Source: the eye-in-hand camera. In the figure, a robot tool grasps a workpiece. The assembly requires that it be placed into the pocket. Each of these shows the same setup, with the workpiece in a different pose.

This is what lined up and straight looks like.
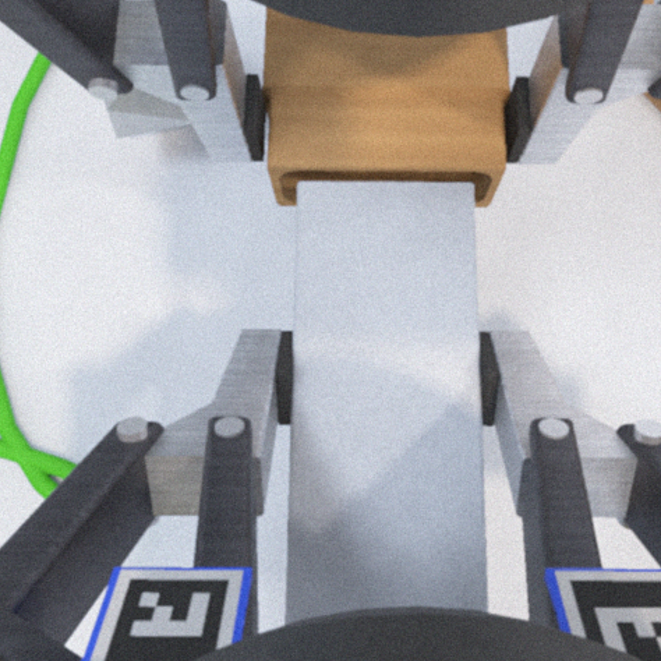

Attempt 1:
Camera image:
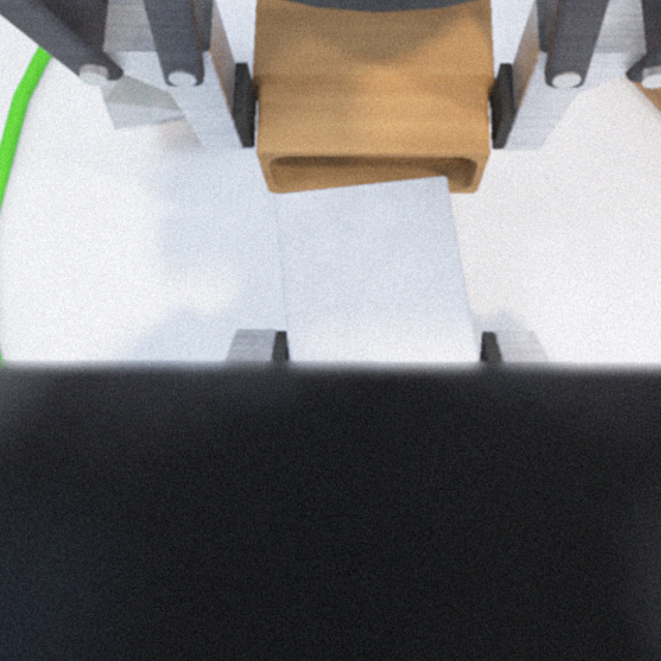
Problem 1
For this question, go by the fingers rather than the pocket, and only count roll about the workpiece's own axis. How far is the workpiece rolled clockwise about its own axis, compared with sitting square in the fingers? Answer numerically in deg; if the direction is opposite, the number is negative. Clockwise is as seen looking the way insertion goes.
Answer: -0.3

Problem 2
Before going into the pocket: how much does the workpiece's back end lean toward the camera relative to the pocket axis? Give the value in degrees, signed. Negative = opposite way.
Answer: 4.2

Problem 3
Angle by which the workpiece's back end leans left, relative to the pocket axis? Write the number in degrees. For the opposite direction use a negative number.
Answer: -7.4

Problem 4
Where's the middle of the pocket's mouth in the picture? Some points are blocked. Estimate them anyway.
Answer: [373, 174]

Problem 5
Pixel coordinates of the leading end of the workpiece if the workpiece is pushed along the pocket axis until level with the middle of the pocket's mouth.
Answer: [361, 174]

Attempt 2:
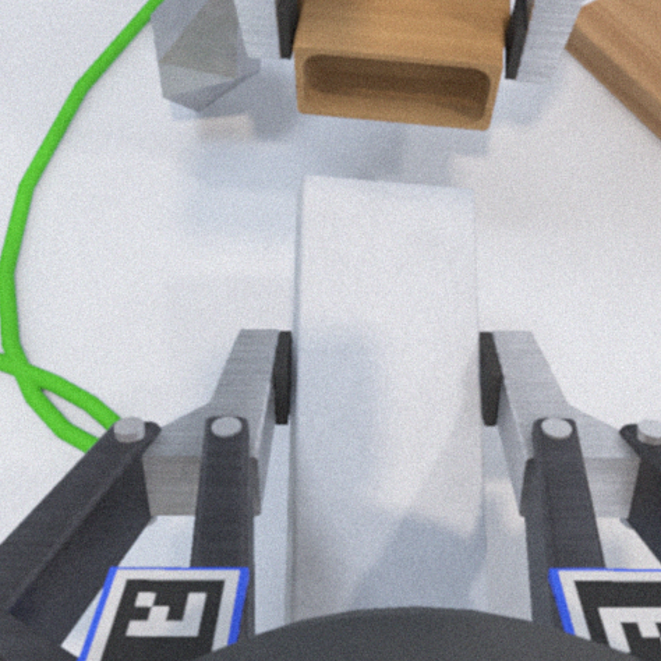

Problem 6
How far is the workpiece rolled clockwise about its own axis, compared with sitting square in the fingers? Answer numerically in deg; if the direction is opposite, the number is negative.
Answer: 11.6

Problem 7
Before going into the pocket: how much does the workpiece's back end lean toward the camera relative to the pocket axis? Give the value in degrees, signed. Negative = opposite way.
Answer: -15.3

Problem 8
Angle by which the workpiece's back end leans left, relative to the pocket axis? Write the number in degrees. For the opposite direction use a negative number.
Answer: -6.1

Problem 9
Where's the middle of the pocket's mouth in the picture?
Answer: [395, 90]

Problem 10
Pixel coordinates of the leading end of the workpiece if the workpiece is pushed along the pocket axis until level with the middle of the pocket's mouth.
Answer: [397, 78]

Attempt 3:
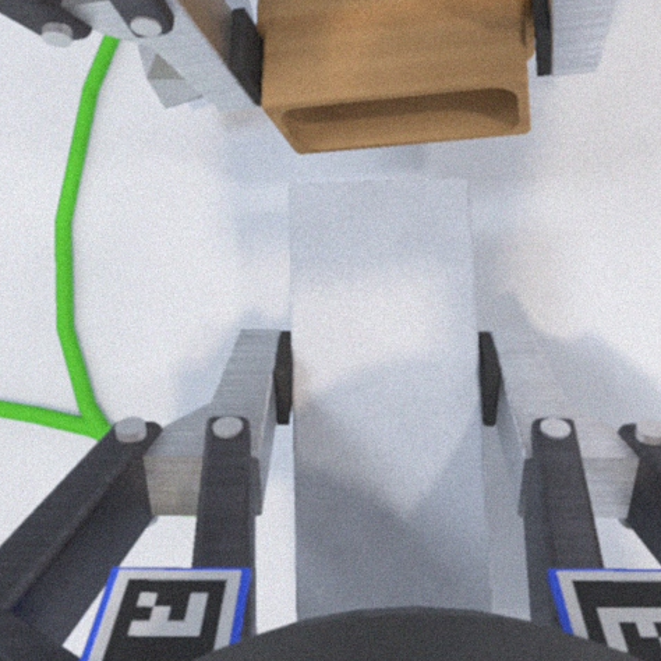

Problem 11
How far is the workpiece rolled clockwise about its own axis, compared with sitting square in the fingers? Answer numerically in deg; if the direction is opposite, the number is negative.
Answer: -1.6

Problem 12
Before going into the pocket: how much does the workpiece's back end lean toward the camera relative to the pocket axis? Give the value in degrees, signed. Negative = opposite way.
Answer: -5.5

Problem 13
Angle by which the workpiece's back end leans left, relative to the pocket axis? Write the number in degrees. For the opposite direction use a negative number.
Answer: -1.7

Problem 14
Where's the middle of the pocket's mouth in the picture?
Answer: [400, 121]

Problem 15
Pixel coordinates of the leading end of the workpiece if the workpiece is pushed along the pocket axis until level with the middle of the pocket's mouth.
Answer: [378, 157]

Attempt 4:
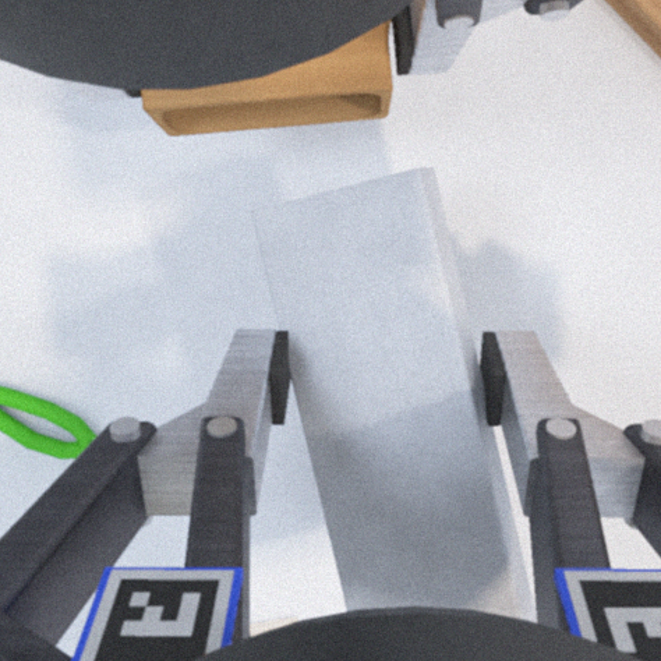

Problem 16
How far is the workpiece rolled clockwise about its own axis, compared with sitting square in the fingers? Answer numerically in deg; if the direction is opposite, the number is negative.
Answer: -21.5

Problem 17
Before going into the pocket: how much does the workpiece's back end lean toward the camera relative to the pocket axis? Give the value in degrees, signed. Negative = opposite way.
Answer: -5.8

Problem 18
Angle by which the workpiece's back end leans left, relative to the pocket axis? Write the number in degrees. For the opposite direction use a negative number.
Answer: -8.2

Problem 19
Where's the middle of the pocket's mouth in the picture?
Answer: [273, 114]

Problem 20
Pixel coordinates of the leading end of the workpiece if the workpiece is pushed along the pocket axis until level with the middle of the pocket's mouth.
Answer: [333, 104]

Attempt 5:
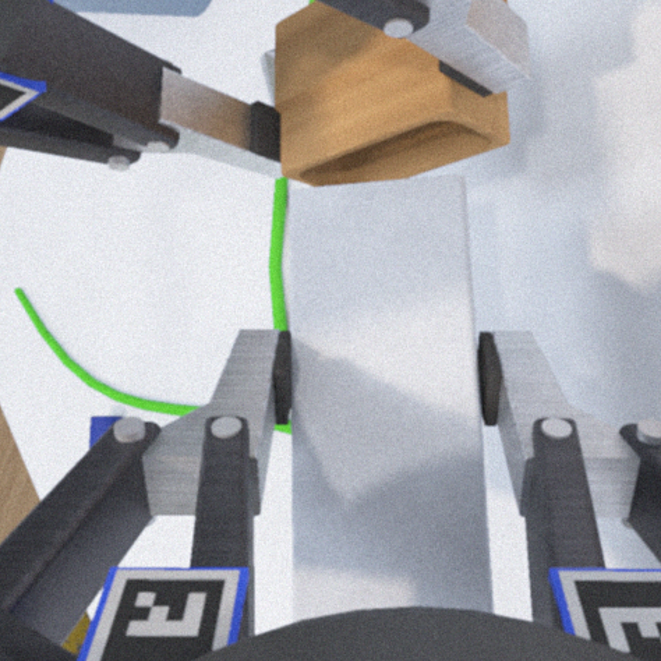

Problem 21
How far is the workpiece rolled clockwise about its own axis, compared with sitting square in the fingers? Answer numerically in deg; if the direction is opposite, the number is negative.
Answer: -10.4

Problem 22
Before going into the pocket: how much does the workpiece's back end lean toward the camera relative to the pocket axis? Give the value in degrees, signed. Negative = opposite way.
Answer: 0.4

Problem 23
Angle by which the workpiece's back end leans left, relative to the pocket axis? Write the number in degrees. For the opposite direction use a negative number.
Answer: -0.5

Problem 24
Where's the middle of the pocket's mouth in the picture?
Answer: [391, 160]

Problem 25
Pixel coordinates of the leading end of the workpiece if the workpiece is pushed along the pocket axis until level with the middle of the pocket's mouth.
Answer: [377, 153]
